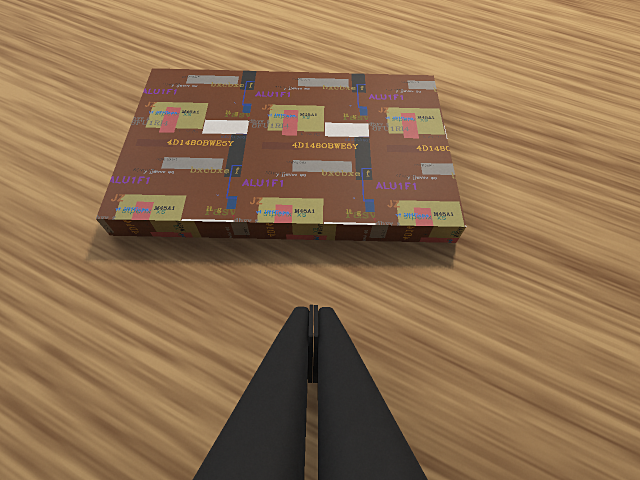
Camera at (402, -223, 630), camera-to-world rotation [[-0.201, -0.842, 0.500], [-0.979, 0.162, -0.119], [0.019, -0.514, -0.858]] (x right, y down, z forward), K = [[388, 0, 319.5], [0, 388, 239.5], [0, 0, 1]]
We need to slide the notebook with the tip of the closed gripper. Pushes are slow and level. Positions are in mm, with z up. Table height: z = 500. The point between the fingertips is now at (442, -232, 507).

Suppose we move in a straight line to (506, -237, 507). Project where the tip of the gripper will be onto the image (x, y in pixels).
(295, 174)

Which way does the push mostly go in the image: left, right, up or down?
up

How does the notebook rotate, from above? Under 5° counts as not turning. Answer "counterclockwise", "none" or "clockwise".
none

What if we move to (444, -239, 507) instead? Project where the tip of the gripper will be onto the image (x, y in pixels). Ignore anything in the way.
(334, 316)

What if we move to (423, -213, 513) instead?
(263, 393)
